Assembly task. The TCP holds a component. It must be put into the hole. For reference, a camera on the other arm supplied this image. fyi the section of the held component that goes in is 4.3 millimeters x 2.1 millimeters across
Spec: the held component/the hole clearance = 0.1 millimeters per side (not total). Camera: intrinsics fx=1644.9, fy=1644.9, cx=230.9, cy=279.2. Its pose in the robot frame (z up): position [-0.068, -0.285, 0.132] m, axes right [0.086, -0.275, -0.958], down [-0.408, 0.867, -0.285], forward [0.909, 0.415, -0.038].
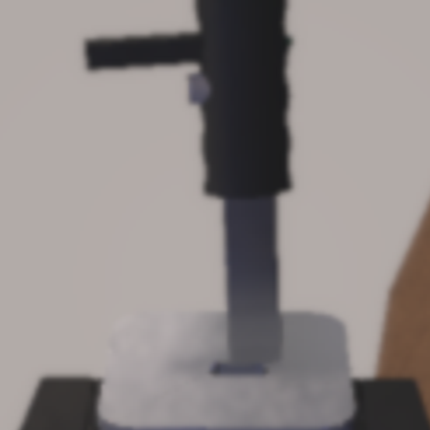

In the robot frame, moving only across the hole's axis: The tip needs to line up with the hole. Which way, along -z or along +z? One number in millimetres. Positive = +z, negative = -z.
1
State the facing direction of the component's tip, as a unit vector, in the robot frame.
[-0.04, 0.95, -0.32]
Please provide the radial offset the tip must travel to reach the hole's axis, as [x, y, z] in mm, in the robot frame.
[-0.2, 0.3, 1.2]
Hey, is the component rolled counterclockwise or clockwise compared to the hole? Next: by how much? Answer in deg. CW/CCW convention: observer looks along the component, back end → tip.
Hard to tell from this view: probably between 10° clockwise and 21° counterclockwise. I'd look again from closer, or from another side.
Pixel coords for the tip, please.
(254, 358)
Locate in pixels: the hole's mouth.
(238, 367)
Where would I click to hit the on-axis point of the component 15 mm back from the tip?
(247, 182)
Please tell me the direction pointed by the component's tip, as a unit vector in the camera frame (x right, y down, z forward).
[0.04, 0.93, 0.37]
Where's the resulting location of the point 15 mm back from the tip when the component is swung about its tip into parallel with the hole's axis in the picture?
(254, 185)
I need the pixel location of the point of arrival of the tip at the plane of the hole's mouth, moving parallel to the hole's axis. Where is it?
(254, 366)
